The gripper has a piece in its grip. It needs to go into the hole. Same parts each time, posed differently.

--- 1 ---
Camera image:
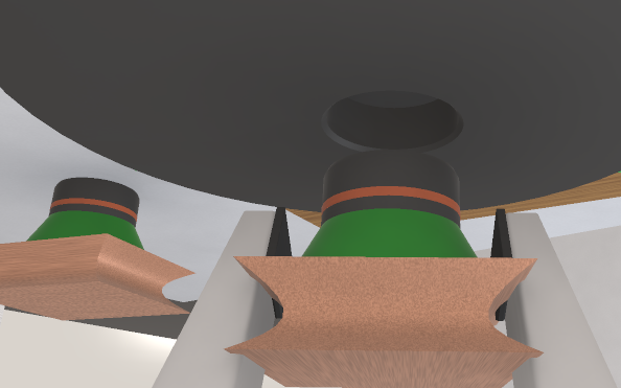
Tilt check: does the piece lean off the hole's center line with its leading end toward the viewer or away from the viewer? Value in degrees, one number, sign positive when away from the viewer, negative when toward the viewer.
0
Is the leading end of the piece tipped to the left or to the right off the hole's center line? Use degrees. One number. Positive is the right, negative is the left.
0
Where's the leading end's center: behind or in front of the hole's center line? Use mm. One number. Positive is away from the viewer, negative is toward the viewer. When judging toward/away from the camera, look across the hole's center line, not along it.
-0.1
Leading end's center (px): (391,176)
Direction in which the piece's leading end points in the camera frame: [0.01, -0.93, 0.37]

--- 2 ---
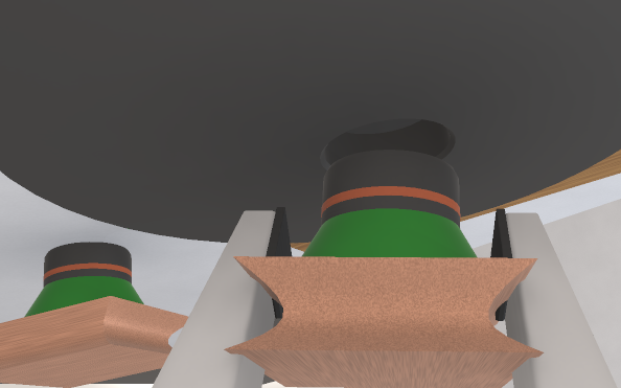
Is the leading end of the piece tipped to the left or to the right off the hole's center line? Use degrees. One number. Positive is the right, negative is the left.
9
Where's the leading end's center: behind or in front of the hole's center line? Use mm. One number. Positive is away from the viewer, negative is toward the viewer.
-7.2
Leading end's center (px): (391,176)
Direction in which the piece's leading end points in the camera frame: [0.01, -0.93, 0.37]

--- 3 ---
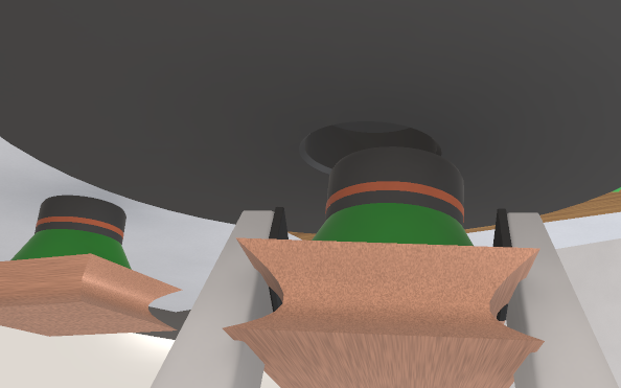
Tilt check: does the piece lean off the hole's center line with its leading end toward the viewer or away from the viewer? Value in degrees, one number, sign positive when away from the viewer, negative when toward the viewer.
4
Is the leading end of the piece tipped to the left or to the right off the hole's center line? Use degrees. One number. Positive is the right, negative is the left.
2
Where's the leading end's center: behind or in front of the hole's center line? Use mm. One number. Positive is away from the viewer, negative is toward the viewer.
-1.3
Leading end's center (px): (396,177)
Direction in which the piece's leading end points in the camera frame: [0.05, -0.90, 0.43]

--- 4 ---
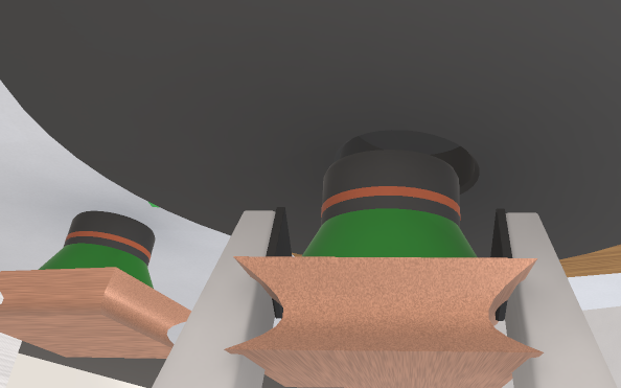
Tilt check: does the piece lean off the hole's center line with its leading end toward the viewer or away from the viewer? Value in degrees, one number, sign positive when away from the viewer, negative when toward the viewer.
-6
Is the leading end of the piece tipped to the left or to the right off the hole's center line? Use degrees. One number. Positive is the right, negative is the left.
-5
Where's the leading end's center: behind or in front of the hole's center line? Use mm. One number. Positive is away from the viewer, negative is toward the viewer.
0.2
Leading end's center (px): (391,176)
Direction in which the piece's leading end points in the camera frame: [0.01, -0.93, 0.37]

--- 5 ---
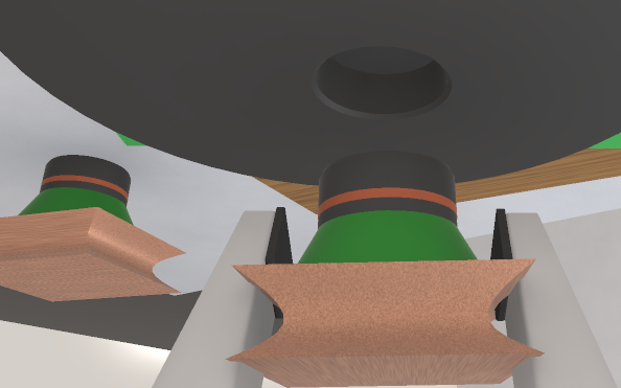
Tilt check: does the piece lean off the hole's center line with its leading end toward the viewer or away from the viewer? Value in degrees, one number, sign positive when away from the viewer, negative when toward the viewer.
-2
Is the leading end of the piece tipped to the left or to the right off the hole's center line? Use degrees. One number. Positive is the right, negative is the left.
-2
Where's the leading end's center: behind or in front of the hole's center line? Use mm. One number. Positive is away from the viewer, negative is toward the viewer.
1.9
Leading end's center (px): (387,176)
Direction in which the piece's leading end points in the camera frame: [-0.02, -0.94, 0.35]

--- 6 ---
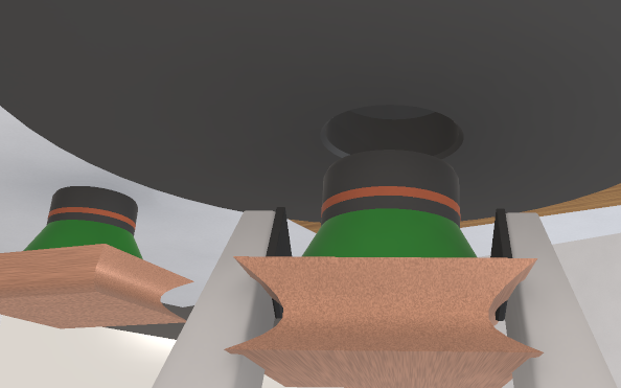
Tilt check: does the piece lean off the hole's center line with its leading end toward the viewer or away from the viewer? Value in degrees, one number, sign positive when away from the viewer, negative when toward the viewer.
0
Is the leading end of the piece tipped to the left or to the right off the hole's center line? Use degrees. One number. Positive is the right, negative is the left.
0
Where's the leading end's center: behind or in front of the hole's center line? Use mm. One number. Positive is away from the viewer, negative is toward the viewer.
0.0
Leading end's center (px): (391,176)
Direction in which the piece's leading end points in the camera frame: [0.01, -0.93, 0.37]

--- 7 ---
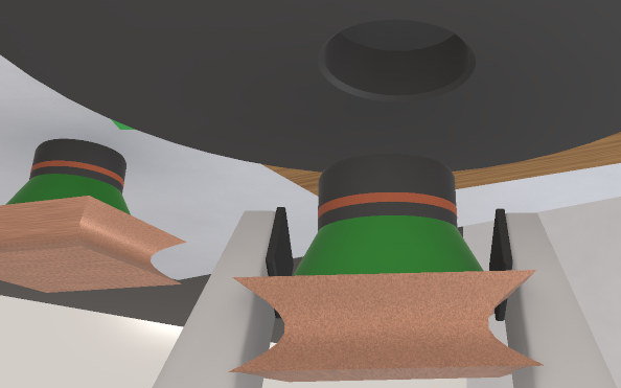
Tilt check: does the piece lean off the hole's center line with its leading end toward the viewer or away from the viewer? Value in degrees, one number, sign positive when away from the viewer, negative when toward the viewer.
-3
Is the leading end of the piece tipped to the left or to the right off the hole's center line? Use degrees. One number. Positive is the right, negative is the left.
-2
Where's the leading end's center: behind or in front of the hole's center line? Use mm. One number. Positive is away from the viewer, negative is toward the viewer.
15.6
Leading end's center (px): (386,175)
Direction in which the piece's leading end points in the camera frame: [-0.02, -0.96, 0.30]

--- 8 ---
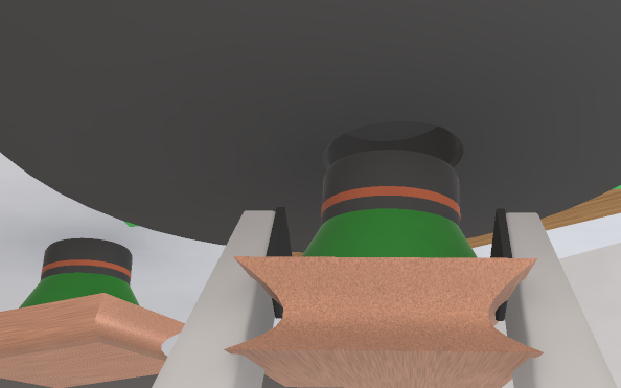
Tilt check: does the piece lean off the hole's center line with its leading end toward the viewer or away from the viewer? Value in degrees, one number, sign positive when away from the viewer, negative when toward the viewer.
-3
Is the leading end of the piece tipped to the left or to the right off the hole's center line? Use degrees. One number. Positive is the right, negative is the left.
5
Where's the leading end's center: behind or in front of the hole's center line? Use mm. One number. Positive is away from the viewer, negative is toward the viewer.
-2.6
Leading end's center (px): (391,176)
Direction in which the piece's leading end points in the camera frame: [0.01, -0.93, 0.37]
